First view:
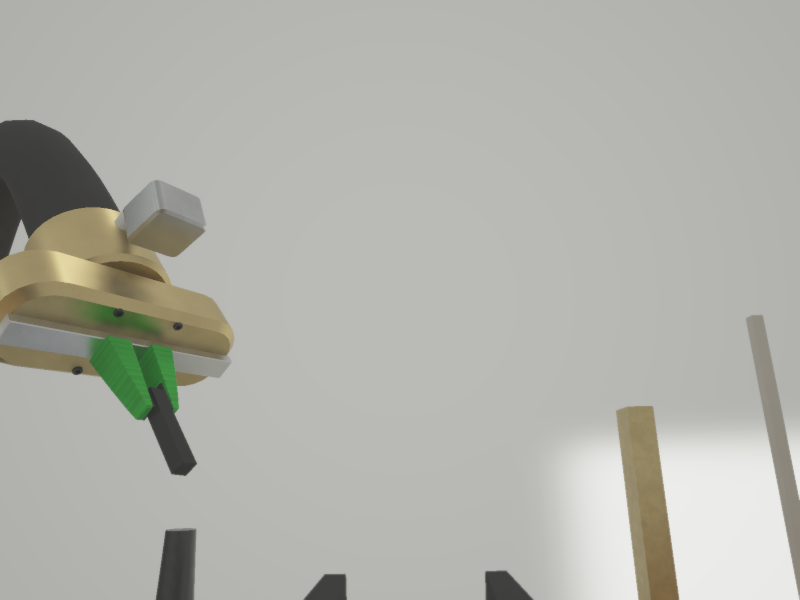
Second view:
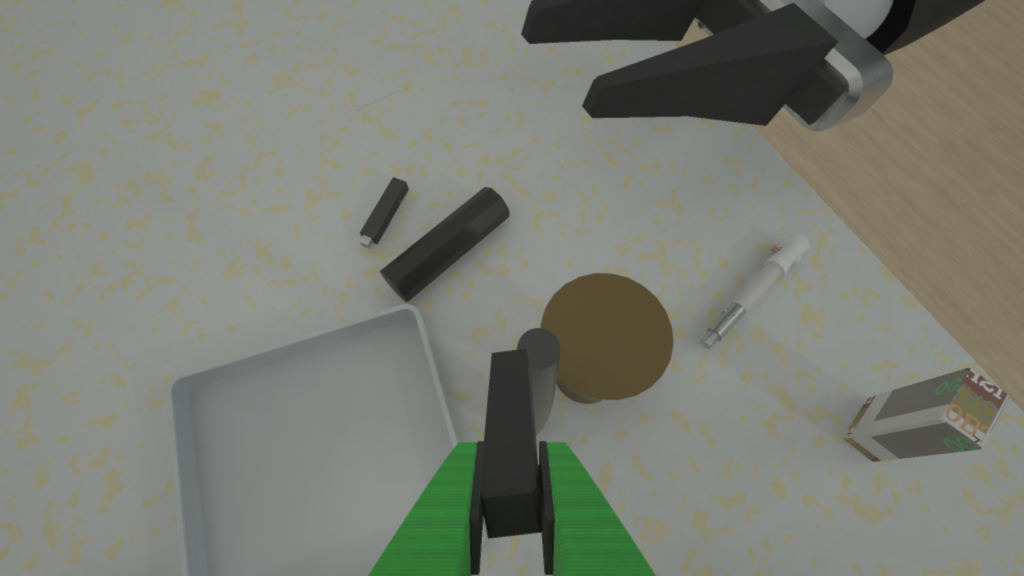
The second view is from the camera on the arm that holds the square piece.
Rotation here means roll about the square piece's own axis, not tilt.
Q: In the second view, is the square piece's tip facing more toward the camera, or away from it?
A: away
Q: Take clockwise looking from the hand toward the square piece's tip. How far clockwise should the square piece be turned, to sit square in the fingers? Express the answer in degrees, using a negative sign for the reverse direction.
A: 8
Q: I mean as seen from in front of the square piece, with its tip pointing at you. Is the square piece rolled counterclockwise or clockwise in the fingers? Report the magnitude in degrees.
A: 8° clockwise
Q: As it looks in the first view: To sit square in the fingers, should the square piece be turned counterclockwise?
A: yes
